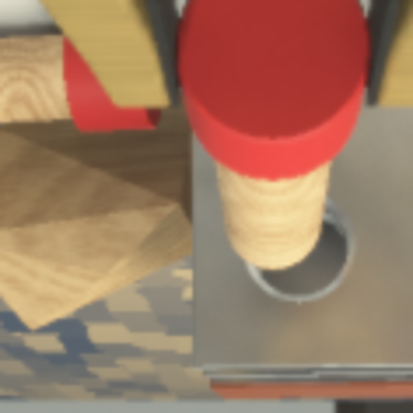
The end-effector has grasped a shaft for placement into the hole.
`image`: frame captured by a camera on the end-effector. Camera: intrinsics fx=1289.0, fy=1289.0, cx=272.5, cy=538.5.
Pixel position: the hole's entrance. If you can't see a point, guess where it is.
(299, 246)
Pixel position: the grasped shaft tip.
(273, 220)
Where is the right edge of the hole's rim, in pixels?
(347, 245)
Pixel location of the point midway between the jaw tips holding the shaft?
(273, 64)
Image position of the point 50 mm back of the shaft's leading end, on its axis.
(273, 149)
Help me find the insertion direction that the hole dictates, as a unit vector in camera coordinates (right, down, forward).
[0.11, -0.01, 0.99]
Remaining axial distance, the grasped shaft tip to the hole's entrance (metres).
Unclear from nearly end-on: about 0.0210 to 0.0520 m. A look from the side would help.
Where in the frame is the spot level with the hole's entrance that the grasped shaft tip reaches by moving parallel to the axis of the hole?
(285, 247)
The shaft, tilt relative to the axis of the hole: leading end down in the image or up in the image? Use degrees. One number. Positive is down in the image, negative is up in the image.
0
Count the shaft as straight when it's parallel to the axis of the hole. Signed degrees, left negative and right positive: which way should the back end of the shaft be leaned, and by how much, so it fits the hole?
-6°
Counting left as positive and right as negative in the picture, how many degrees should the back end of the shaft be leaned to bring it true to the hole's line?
6°
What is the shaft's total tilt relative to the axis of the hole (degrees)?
6 degrees
